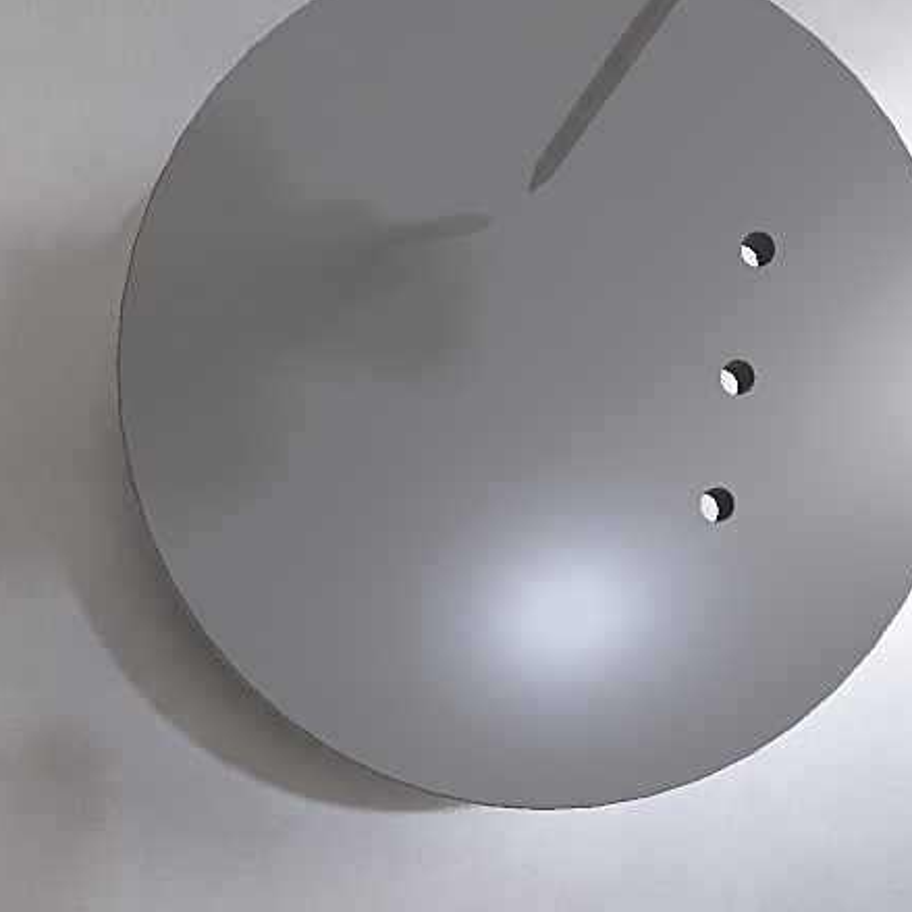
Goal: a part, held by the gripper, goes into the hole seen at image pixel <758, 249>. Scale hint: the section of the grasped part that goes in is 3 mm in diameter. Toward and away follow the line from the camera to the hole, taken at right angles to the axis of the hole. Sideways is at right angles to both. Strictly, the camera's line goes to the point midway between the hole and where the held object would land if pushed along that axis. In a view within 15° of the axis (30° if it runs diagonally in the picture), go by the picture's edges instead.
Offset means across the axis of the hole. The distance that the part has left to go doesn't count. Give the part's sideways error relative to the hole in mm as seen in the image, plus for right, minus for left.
-29 mm
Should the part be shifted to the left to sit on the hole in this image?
No
